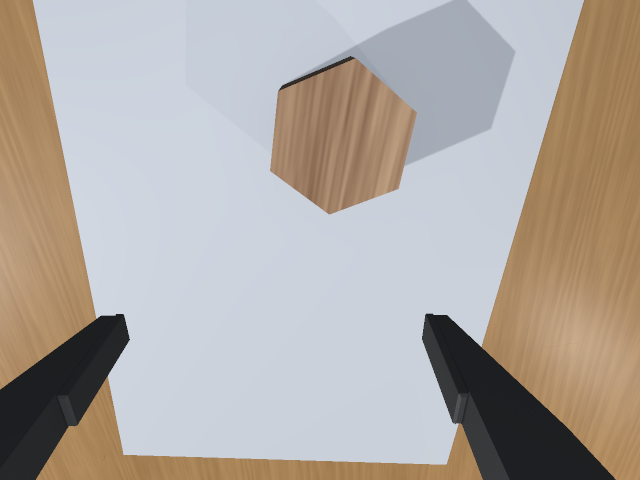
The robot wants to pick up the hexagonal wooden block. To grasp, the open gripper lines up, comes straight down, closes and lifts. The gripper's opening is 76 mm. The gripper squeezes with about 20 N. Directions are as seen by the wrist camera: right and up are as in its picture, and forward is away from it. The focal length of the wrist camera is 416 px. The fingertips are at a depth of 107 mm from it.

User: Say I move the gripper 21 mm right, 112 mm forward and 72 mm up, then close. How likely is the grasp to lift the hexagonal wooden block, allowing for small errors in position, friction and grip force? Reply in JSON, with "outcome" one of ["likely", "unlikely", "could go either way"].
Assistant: {"outcome": "likely"}

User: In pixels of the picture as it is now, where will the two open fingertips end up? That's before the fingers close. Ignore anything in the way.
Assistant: (266, 144) and (410, 145)

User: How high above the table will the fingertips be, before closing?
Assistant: 7 mm
